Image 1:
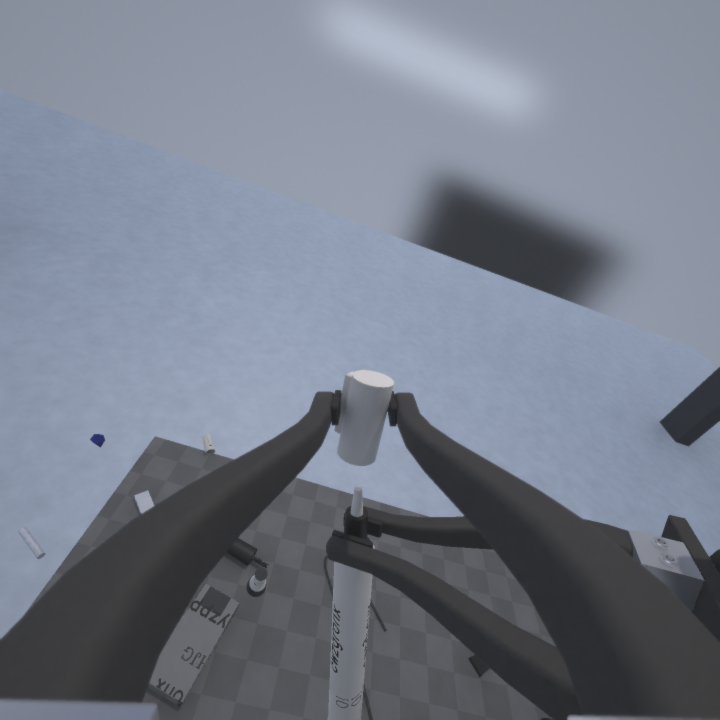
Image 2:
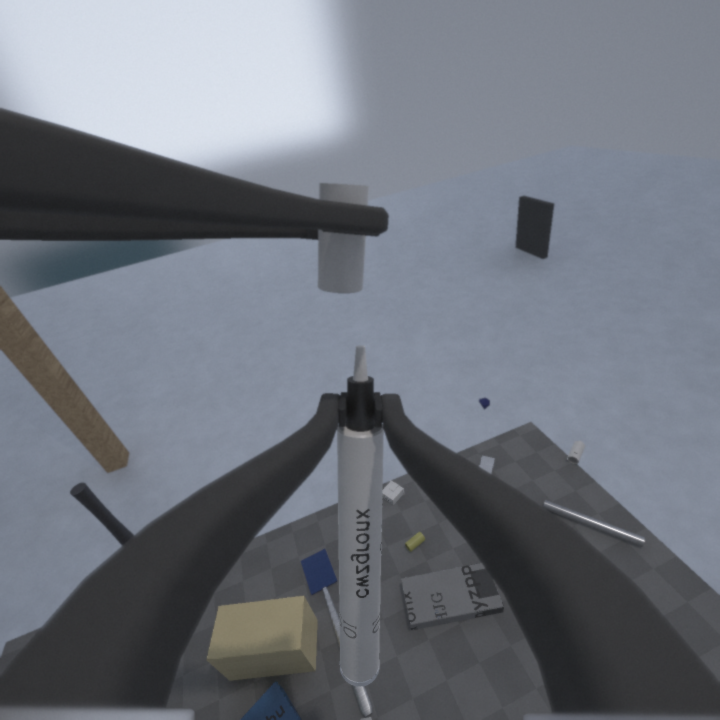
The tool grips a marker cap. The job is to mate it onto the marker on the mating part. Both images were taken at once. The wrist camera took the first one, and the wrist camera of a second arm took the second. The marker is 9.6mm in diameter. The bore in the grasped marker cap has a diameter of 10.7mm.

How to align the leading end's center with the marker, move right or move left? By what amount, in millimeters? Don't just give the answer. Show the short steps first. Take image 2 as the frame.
Leading end at (340, 288), marker at (360, 346)
Gap along the axis ≈ 18.0 mm
Pushed straight on, it lands at (340, 346)
Its miss has a component of 19.7 px left
Scale that way ≈ 3.21 px/mm
Offset = 19.7 / 3.21 = 6.1 mm
So: Right, 6.1 mm
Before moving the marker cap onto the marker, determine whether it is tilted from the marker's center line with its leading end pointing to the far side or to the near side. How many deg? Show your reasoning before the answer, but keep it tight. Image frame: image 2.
If it were straight, the marker cap would be seen about 85° from end-on
It's seen about 77° from end-on
Its back end leans 85 - 77 = 8° to the near side, so its leading end points to the far side
So: Far side, 8°
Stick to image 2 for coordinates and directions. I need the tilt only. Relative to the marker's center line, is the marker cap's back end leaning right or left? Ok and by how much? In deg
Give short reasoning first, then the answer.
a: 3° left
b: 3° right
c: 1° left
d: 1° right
Leading end at (340, 288)
20 mm back along its center line: (342, 217)
If it were straight, that would be at (339, 217)
The difference has a component of 3.5 px right
At about 3.55 px/mm, that's 3.5 / 3.55 = 1.0 mm
Its back end leans asin(1.0 / 20) = 3° that way, so its leading end points left
So: b
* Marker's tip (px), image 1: (358, 488)
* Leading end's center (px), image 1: (356, 454)
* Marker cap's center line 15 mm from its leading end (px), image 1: (365, 415)
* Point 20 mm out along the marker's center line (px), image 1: (361, 440)
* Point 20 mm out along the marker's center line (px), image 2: (360, 281)
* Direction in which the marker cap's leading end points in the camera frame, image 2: [-0.05, 0.92, 0.39]
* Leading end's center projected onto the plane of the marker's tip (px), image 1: (353, 498)
